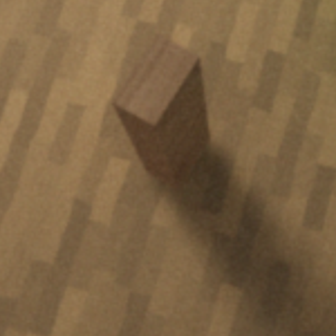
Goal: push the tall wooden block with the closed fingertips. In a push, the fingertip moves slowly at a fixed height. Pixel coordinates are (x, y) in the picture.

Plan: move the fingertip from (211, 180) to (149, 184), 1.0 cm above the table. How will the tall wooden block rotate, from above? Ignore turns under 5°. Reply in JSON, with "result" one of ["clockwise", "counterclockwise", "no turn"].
{"result": "clockwise"}
